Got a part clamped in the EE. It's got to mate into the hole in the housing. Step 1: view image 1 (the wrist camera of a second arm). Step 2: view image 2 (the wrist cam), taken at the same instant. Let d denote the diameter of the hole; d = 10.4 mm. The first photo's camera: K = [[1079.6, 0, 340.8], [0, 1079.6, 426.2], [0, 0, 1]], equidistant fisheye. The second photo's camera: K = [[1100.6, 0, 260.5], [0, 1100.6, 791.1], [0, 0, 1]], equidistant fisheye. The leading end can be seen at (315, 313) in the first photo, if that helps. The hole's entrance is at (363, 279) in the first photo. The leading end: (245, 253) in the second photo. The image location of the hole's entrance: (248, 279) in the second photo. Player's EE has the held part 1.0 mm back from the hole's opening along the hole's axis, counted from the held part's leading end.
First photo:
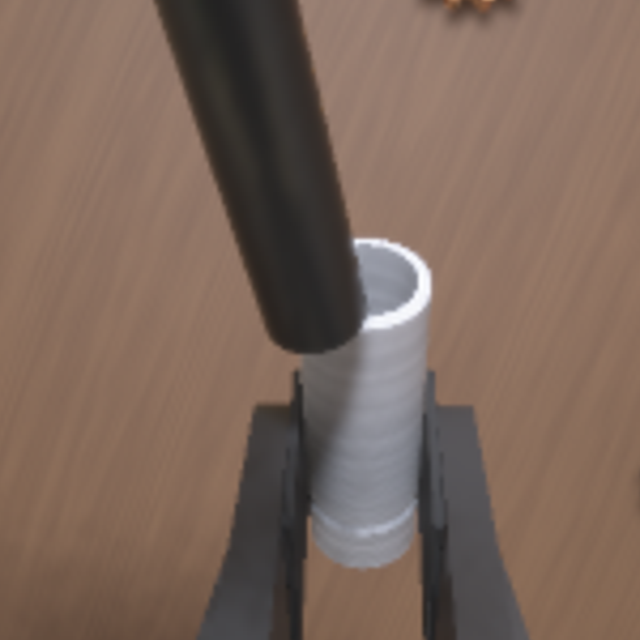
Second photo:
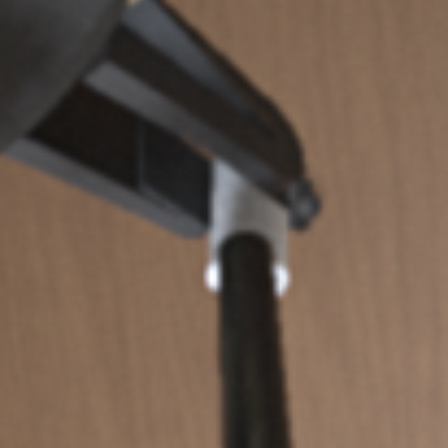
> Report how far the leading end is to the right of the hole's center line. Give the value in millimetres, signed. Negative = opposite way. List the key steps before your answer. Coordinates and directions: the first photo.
Leading end at (315, 313), hole at (363, 279)
Gap along the axis ≈ 1.0 mm
Pushed straight in, it lands at (316, 321)
Its miss has a component of 48.3 px to the left
Scale that way ≈ 10.84 px/mm
Offset = 48.3 / 10.84 = 4.5 mm
So: -4.5

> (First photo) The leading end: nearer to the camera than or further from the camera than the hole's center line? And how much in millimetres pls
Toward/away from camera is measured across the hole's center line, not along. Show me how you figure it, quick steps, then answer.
The first photo: leading end at (315, 313), hole at (363, 279)
The second photo: leading end at (245, 253), hole at (248, 279)
Let g be the gap along the axis, d the offset away from the first photo's camera, and s the offset to the right in the first photo
s ≈ -4.5 mm
In the first photo it looks -3.1 mm out along the axis: 0.75 g + 0.67 d + 0.02 s = -3.1
In the second photo it looks -0.6 mm across the axis (right is positive): 0.69 d - 0.73 s = -0.6
Solving: g = 1.0 mm, d = -5.6 mm
So: 5.6 mm nearer

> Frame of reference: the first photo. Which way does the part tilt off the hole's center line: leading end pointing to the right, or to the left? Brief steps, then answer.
Leading end at (315, 313)
20 mm back along its center line: (268, 144)
If it were straight, that would be at (308, 127)
The difference has a component of 39.7 px to the left
At about 13.0 px/mm, that's 39.7 / 13.0 = 3.1 mm
Its tail end leans asin(3.1 / 20) = 9° that way, so its leading end points to the right
So: Right

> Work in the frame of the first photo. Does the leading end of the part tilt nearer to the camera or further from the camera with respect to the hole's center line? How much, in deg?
5° further
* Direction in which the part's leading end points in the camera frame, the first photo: [0.17, 0.57, 0.81]
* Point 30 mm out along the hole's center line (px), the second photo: (244, 420)
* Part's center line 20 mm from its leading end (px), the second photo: (249, 329)
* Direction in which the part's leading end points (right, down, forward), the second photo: [-0.04, -0.89, 0.46]
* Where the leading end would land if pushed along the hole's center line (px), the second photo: (245, 249)

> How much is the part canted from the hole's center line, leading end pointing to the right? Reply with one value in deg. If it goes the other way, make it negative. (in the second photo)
-3

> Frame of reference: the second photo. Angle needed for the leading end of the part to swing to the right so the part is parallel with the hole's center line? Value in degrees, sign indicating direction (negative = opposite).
3
